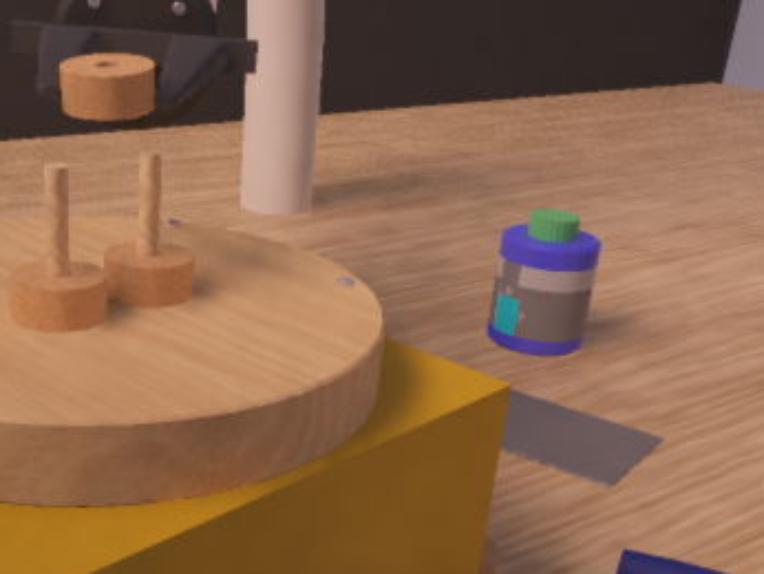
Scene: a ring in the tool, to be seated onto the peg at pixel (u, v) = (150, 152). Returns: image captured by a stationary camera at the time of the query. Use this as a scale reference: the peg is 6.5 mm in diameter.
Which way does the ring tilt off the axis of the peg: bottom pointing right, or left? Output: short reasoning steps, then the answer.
Bottom at [109, 107]
10 mm back along its center line: [107, 73]
If it were straight, that would be at [109, 73]
The difference has a component of 1.6 px left
At about 3.38 px/mm, that's 1.6 / 3.38 = 0.5 mm
Its top leans asin(0.5 / 10) = 3° that way, so its bottom points right
Answer: Right
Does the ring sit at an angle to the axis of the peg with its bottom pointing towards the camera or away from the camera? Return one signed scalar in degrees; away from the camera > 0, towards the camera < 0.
6
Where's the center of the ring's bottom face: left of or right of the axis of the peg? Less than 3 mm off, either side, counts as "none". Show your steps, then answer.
Bottom at [109, 107], peg at [150, 152]
Gap along the axis ≈ 10.6 mm
Pushed straight on, it lands at [109, 143]
Its miss has a component of 42.0 px left
Scale that way ≈ 3.34 px/mm
Offset = 42.0 / 3.34 = 12.6 mm
Answer: Left
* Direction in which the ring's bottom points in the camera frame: [0.01, 0.86, 0.51]
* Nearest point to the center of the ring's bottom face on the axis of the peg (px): [151, 115]
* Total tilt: 7 deg
